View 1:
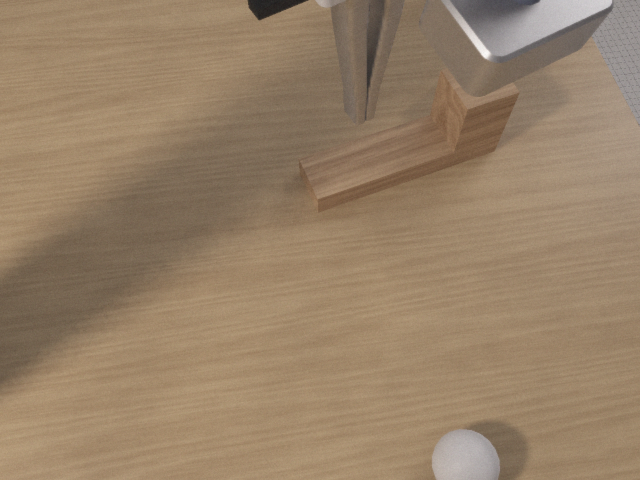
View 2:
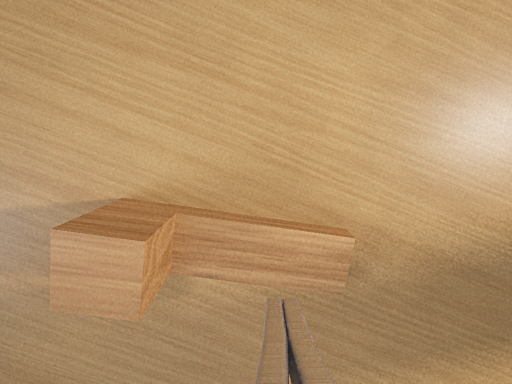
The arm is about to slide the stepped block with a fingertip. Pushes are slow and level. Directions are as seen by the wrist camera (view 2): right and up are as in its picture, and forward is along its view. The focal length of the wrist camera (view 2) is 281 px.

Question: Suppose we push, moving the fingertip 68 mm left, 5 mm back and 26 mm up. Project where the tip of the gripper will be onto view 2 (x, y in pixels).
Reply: [119, 257]

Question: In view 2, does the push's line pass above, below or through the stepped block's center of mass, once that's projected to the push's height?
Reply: Through it

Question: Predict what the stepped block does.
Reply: It slides along with almost no turn.

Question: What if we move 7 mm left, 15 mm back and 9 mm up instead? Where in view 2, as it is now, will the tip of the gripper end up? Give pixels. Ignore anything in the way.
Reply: [268, 306]

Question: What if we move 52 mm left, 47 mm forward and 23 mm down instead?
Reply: [188, 319]
